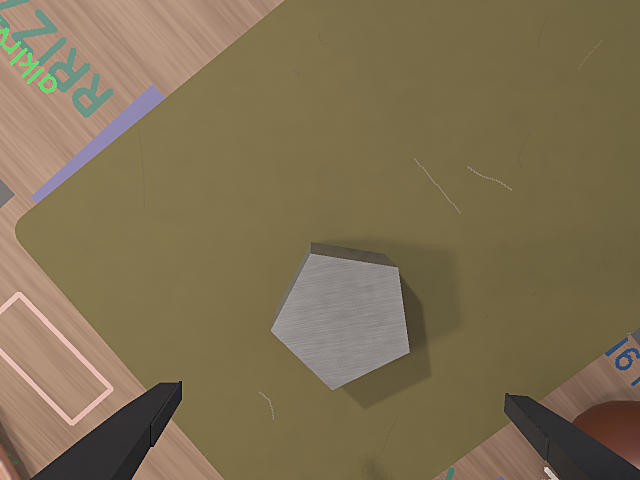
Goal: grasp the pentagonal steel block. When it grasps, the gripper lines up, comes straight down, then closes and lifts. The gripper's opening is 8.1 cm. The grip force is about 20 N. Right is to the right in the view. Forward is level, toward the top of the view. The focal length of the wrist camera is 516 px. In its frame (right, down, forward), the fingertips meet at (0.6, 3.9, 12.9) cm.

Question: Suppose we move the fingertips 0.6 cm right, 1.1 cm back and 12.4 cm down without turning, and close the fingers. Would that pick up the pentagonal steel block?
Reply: Yes.

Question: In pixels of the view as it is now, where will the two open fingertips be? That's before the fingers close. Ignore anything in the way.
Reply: (259, 309) and (424, 315)

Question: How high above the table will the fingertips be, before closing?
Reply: 2.3 cm

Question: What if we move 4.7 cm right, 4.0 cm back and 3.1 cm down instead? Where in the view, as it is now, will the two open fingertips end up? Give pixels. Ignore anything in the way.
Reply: (358, 470) and (608, 479)

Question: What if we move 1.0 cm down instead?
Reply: (191, 373) and (490, 384)

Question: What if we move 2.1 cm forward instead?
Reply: (179, 309) and (507, 321)
